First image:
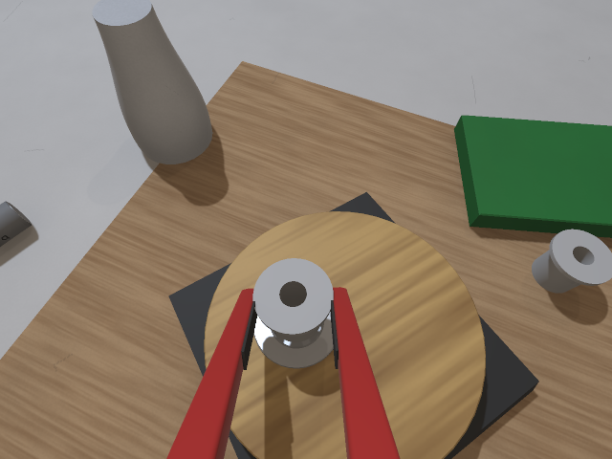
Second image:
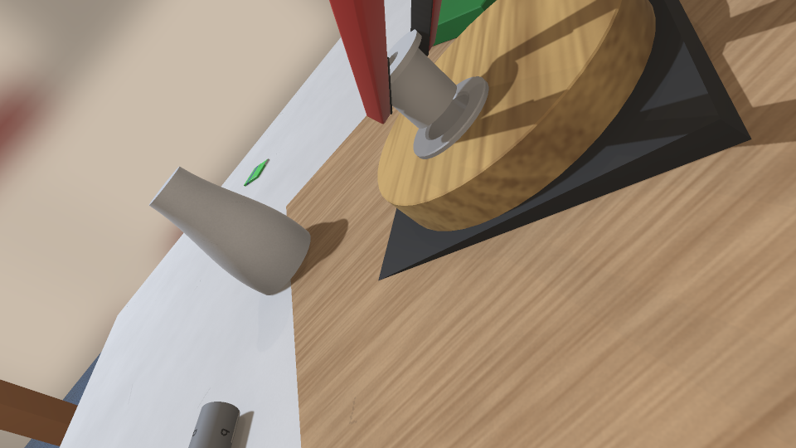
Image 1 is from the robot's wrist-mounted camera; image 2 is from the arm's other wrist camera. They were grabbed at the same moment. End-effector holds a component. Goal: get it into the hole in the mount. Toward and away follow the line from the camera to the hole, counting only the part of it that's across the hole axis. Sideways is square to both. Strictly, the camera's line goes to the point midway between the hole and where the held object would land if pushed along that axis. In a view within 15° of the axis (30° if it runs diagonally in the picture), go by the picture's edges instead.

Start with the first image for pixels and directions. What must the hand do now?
It's lined up and straight, so slide it straight in.
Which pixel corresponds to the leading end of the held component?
x=296, y=316
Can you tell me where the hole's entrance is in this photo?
x=296, y=320
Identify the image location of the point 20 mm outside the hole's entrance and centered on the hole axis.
x=294, y=300
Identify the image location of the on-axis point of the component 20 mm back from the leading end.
x=293, y=294
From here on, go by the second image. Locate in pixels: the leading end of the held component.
x=436, y=106
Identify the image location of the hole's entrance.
x=446, y=115
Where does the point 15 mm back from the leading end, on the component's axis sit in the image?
x=401, y=74
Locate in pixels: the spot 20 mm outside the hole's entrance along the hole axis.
x=401, y=74
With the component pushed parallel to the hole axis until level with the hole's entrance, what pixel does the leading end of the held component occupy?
x=446, y=115
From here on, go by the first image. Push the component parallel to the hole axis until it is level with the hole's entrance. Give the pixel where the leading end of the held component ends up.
x=296, y=320
